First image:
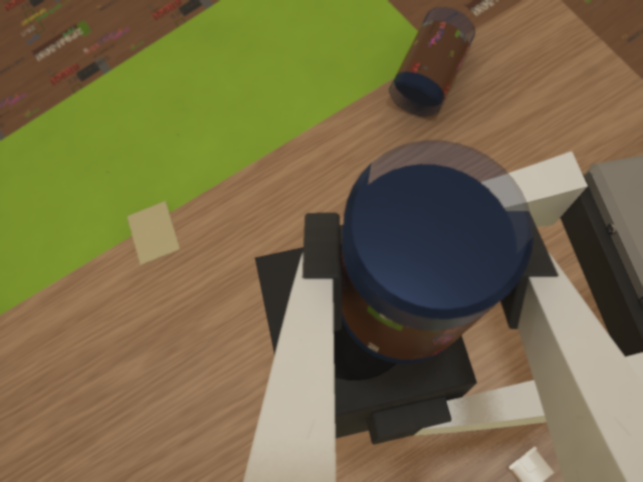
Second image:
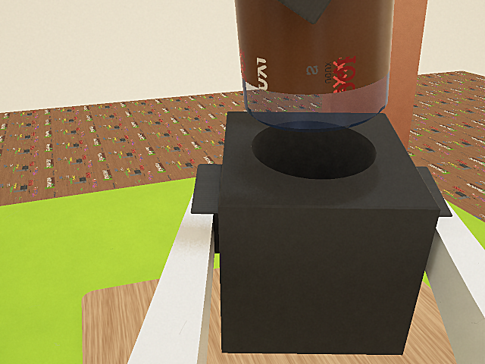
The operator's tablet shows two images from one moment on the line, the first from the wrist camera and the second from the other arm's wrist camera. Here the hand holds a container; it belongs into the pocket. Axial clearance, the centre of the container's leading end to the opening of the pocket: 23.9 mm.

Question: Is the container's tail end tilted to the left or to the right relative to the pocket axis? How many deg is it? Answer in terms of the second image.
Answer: left, 6°

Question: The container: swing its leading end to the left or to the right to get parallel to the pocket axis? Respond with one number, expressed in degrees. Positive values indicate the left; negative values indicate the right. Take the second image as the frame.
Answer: 6

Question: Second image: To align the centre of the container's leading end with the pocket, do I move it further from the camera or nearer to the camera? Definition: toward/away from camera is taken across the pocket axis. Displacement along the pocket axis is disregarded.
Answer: further

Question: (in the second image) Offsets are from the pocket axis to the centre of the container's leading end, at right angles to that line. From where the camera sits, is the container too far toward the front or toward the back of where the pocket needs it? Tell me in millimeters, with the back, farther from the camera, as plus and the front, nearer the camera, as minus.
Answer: -16.4 mm

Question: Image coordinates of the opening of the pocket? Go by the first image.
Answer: [353, 320]

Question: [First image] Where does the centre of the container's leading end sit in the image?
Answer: [401, 299]

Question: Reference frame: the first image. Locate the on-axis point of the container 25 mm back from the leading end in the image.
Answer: [410, 282]

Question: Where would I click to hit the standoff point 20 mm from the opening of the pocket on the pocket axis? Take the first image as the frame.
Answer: [355, 304]

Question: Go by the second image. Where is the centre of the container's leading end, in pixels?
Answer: [314, 104]

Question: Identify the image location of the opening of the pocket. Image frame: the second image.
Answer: [313, 147]

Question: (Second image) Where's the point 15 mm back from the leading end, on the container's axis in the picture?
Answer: [314, 59]

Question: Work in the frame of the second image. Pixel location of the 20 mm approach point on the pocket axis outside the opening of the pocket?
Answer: [317, 97]

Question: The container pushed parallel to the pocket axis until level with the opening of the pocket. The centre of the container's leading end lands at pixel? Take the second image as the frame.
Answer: [309, 168]

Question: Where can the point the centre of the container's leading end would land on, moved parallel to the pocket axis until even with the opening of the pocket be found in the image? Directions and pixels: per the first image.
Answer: [395, 319]
